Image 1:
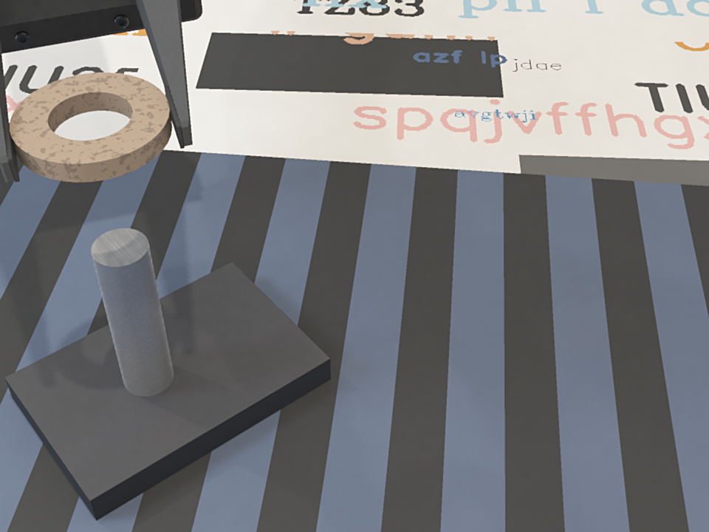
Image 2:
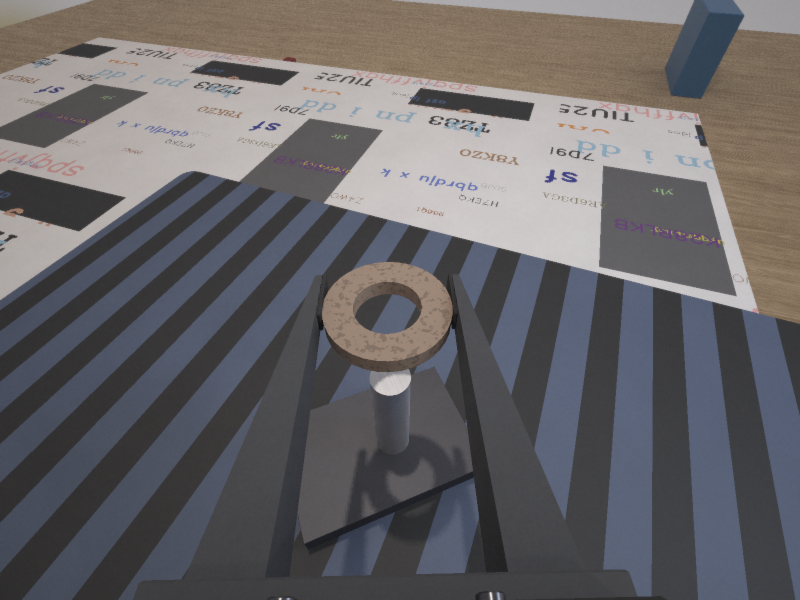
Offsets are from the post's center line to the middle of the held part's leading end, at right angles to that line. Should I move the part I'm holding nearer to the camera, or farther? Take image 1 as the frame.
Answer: I should move it nearer.
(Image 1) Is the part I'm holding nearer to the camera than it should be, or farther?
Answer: It's farther than it should be.
